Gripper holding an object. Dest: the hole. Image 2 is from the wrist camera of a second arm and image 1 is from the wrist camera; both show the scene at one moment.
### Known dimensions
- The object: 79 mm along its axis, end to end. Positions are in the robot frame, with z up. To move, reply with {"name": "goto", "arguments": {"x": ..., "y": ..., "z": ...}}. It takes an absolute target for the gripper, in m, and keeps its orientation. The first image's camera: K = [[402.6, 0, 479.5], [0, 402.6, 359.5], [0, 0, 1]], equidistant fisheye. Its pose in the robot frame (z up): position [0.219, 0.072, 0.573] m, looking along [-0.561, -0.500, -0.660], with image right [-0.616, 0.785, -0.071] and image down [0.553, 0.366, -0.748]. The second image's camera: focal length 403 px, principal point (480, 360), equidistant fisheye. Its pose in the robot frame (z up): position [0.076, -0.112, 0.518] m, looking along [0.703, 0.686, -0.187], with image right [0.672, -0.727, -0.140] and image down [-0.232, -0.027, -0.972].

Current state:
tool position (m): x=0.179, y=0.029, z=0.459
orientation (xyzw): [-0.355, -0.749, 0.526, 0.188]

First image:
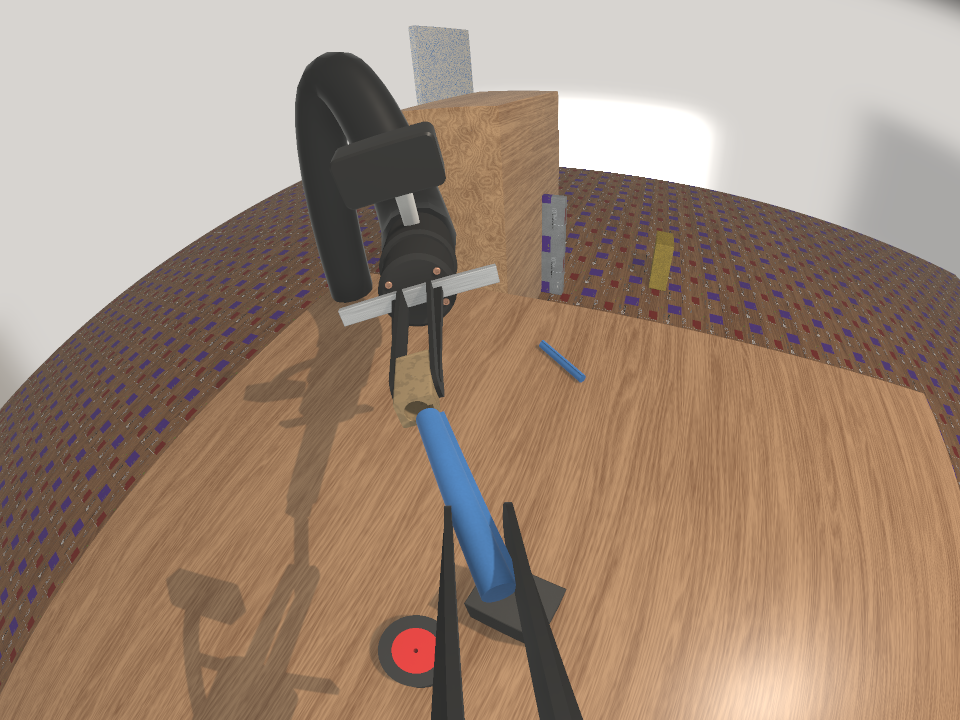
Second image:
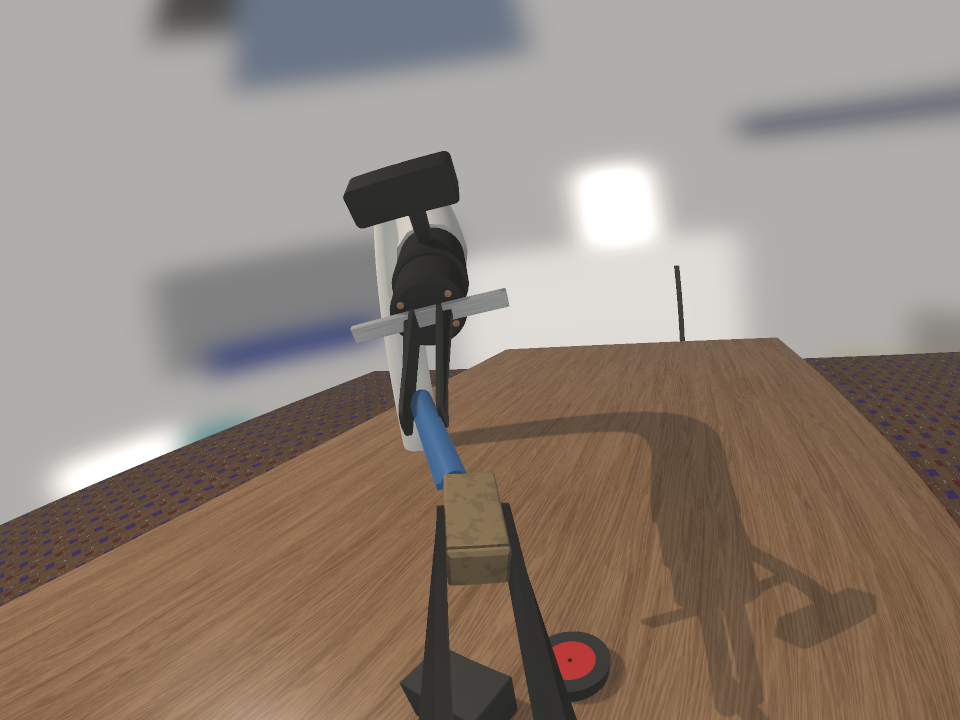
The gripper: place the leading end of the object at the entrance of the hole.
{"name": "goto", "arguments": {"x": 0.179, "y": 0.022, "z": 0.458}}

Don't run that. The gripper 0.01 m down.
{"name": "goto", "arguments": {"x": 0.179, "y": 0.029, "z": 0.449}}
